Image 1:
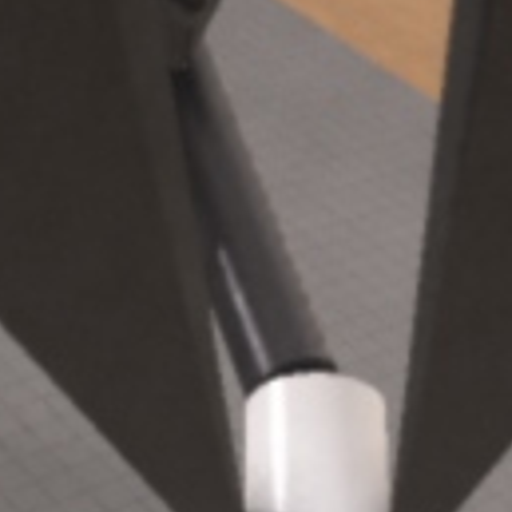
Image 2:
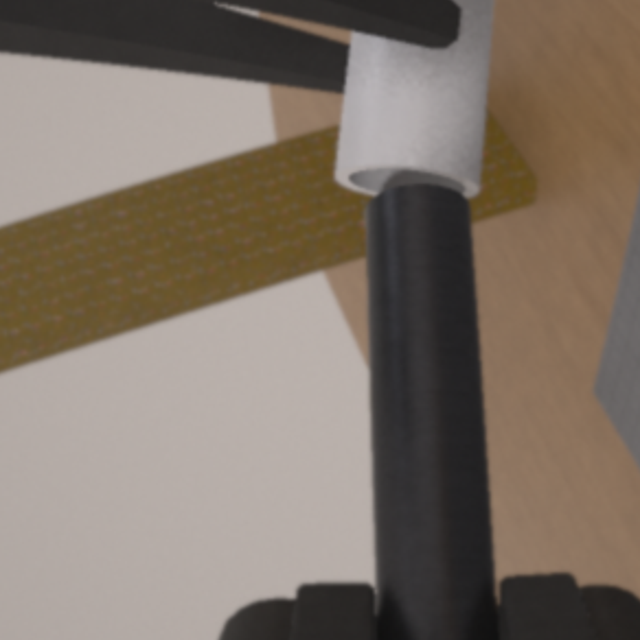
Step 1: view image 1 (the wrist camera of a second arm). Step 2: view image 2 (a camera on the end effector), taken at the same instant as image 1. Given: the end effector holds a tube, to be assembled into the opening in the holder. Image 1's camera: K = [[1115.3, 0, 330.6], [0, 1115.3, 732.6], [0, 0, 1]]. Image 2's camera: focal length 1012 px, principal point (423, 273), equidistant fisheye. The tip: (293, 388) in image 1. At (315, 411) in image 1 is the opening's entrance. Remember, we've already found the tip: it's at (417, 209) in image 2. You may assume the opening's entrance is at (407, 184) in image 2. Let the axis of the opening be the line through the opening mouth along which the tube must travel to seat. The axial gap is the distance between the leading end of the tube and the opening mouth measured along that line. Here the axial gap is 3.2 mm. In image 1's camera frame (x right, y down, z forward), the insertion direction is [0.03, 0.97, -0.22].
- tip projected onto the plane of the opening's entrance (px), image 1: (293, 414)
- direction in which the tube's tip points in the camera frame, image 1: [0.33, 0.92, -0.22]

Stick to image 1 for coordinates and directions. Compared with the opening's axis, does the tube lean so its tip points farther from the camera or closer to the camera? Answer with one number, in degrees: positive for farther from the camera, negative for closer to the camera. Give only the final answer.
-1
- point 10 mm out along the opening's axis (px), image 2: (398, 274)
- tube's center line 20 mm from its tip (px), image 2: (426, 390)
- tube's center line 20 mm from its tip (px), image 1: (237, 244)

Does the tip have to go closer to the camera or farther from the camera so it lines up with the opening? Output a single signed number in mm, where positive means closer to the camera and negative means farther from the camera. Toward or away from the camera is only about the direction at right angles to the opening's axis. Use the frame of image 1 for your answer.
0.6

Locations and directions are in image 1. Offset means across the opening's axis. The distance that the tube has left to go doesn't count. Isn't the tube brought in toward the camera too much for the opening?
No

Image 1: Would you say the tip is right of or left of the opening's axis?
left

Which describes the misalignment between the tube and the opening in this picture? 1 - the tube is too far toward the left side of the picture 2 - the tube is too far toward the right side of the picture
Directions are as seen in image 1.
1
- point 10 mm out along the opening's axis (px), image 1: (313, 331)

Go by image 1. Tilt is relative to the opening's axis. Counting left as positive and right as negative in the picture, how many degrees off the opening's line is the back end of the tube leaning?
18°

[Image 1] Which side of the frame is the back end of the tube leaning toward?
Left
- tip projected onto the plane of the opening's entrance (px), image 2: (420, 180)

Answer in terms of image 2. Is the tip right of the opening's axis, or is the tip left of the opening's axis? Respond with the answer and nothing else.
right

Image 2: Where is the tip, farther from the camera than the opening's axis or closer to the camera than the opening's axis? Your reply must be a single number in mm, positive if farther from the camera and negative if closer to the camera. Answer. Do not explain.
-2.1

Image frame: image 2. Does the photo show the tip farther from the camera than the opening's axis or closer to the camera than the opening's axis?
closer

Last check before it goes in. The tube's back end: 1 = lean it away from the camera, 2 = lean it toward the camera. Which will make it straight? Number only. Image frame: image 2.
1

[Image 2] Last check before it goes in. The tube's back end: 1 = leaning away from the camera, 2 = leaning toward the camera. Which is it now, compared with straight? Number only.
2
